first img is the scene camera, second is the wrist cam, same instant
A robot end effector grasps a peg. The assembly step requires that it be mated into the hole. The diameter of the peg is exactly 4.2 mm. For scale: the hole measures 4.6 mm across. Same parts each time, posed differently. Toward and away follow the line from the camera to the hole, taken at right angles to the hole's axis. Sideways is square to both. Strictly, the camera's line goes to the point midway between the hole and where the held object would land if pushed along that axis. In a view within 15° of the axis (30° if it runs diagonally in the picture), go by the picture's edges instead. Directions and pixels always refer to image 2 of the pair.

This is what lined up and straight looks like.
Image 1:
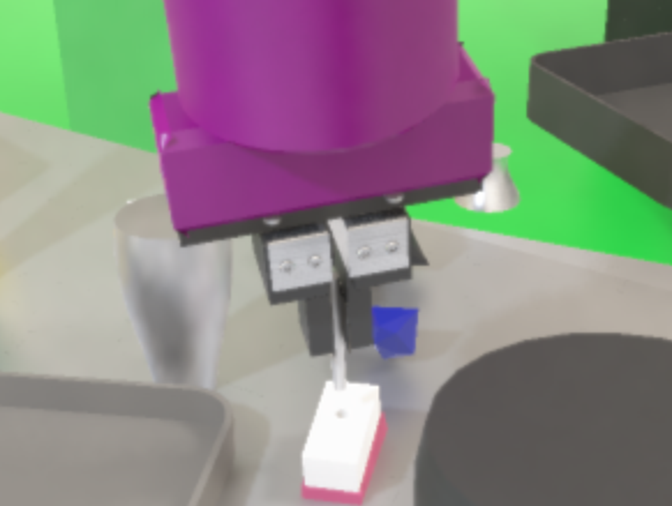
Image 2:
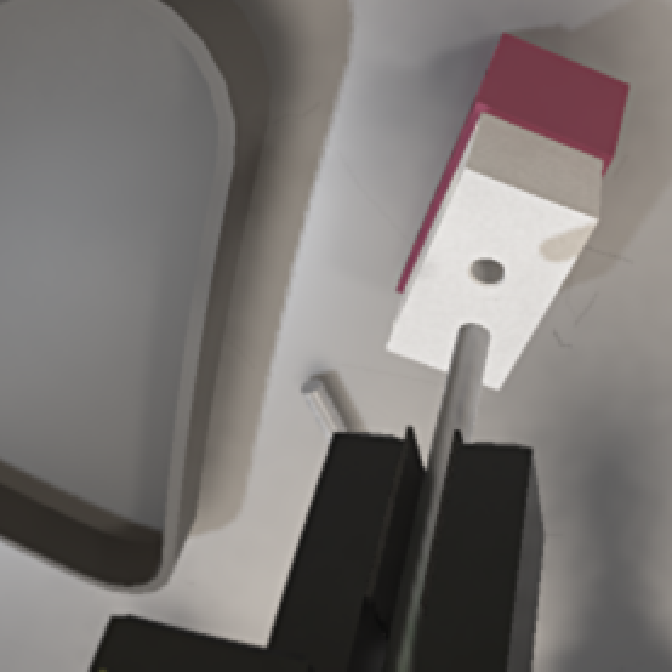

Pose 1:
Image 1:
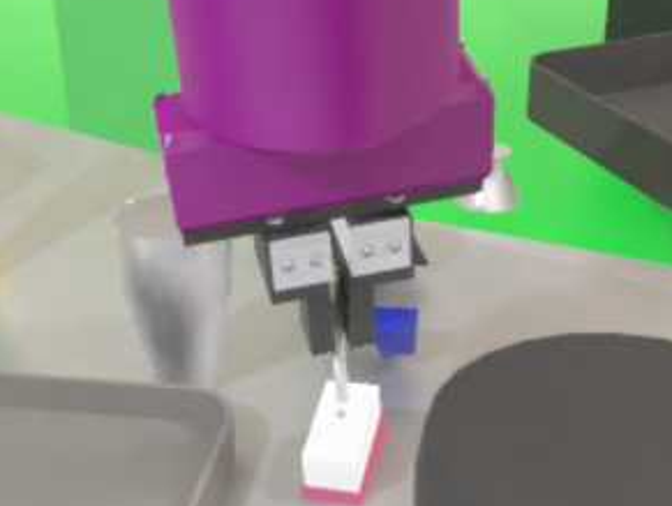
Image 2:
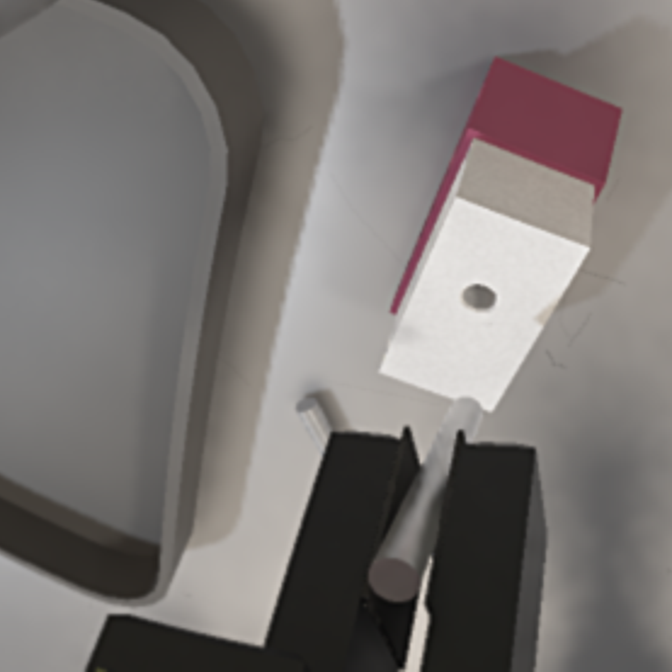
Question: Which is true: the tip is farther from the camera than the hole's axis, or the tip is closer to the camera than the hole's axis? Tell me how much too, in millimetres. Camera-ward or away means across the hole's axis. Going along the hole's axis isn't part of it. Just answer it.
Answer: 8.3 mm farther
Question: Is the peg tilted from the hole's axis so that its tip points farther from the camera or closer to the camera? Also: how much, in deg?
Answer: 32.3° farther
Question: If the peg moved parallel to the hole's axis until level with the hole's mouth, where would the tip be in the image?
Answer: (480, 342)

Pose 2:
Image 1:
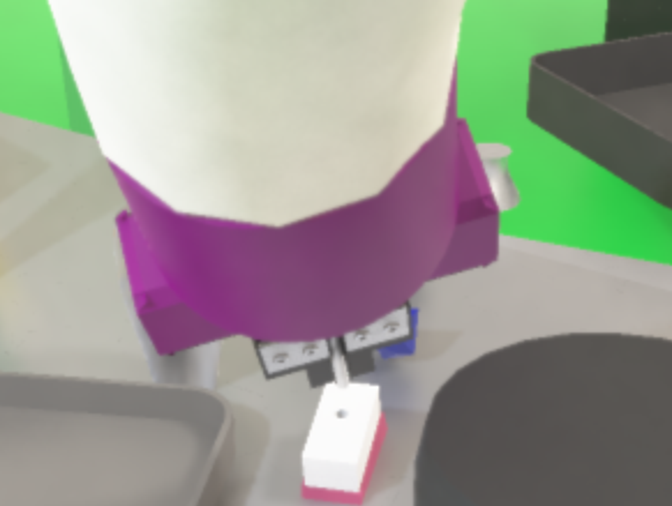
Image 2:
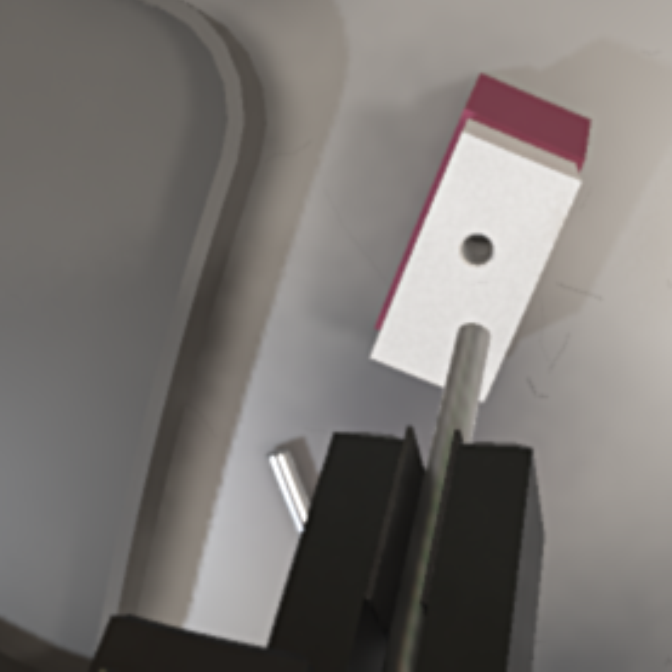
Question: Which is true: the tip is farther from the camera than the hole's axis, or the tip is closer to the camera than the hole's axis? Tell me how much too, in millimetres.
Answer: 5.3 mm farther
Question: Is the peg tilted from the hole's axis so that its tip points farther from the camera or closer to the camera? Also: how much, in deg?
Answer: 24.5° closer
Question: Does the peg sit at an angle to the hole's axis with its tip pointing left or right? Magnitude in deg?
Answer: 3.1° right
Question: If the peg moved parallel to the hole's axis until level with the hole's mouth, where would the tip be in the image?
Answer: (480, 287)

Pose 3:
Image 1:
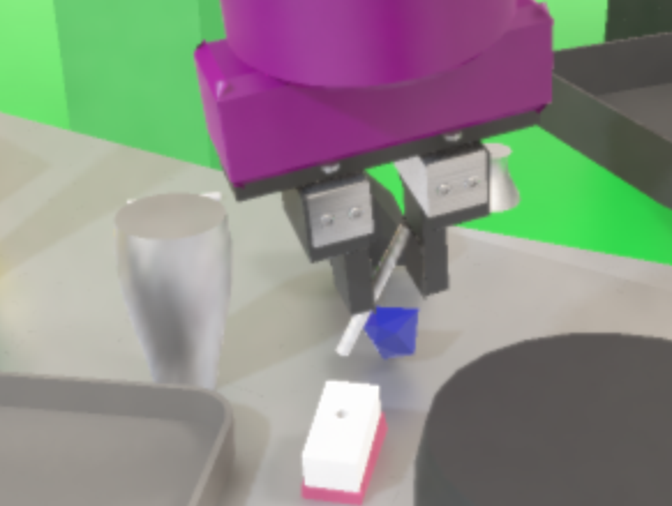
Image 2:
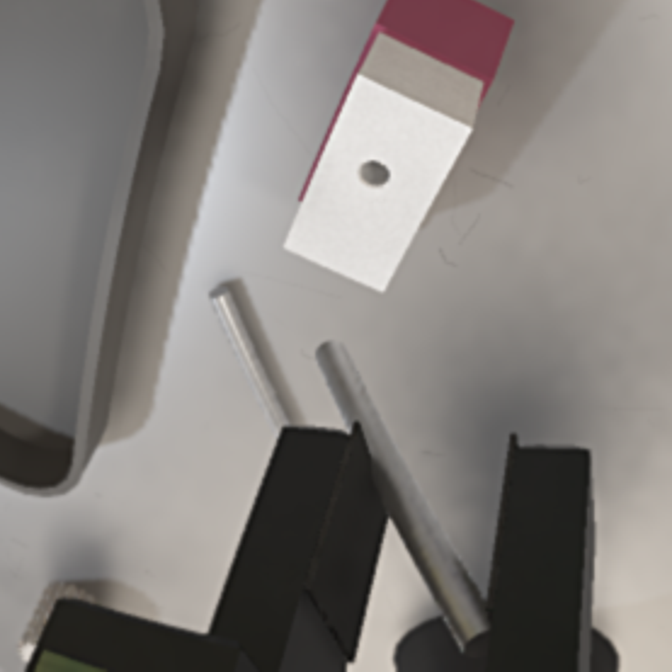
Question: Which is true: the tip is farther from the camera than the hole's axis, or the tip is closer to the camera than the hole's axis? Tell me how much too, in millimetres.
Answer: 4.9 mm farther
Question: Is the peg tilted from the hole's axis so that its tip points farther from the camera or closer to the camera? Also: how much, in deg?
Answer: 18.6° farther
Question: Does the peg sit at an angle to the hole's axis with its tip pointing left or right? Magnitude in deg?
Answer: 25.6° left
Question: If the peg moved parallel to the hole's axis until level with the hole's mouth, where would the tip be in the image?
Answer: (380, 204)

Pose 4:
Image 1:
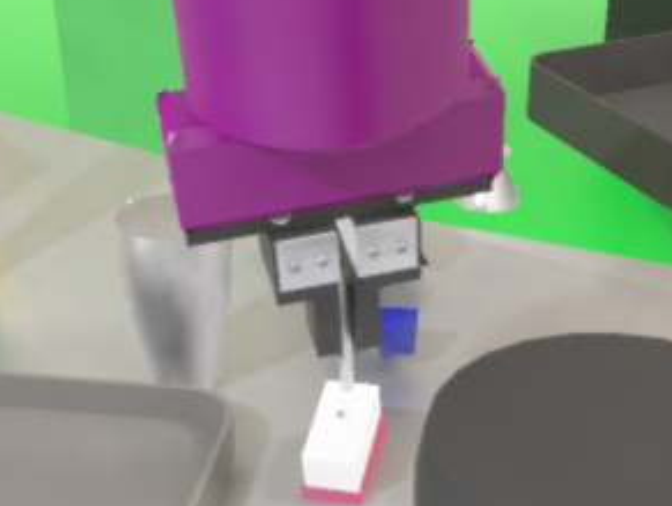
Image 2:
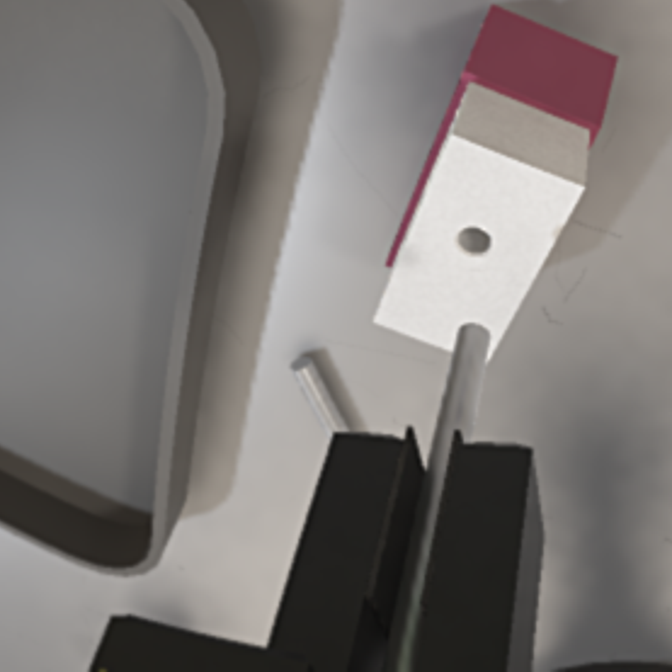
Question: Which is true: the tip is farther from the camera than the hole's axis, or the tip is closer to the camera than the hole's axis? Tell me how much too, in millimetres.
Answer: 2.8 mm farther
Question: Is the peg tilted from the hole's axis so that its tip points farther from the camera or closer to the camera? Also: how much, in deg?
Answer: 0.0°
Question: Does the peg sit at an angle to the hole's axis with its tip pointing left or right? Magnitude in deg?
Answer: 0.0°
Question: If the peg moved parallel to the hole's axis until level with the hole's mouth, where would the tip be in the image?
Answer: (489, 262)

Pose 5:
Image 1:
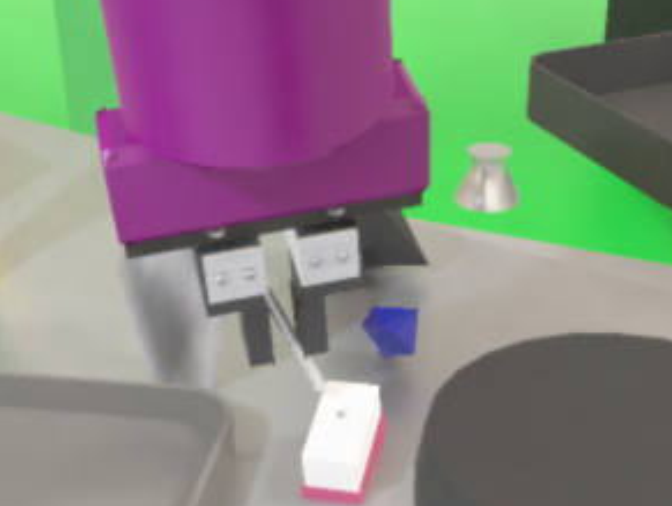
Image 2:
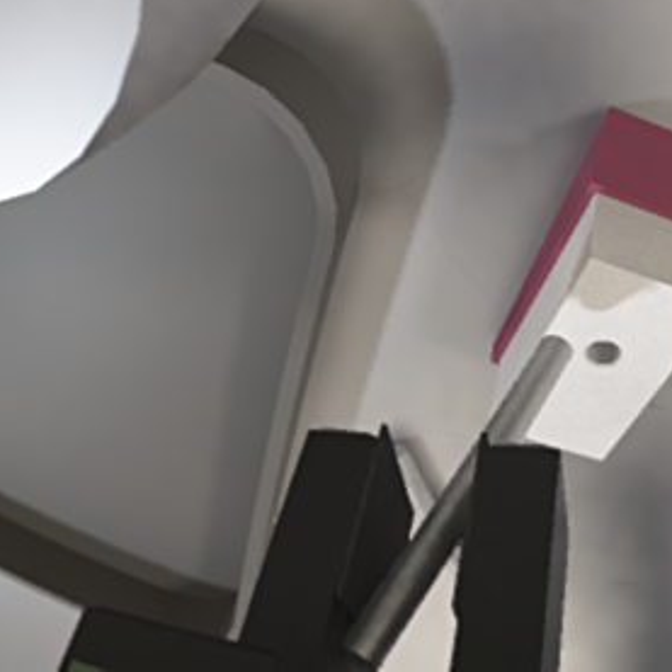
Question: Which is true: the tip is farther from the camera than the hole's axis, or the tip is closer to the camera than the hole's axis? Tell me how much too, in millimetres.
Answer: 7.1 mm closer
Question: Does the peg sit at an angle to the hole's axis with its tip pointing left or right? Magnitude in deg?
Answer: 18.9° right
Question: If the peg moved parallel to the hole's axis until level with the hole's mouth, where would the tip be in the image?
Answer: (561, 312)
